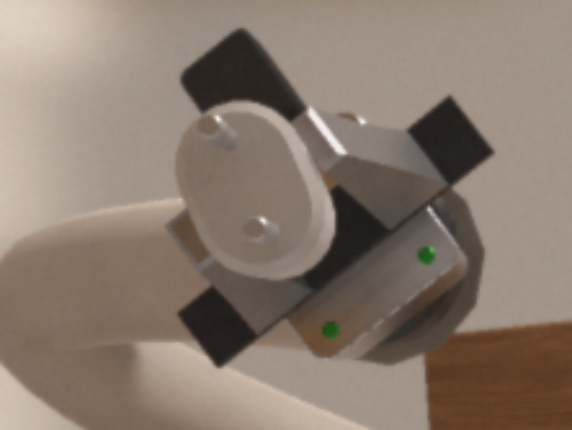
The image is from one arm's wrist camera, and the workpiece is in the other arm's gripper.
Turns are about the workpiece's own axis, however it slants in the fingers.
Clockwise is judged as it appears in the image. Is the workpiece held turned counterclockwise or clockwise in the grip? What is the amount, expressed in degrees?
Clockwise, 14°
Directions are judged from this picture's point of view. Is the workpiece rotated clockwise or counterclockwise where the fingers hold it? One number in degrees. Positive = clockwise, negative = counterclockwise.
+14
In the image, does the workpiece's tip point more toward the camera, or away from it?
Toward
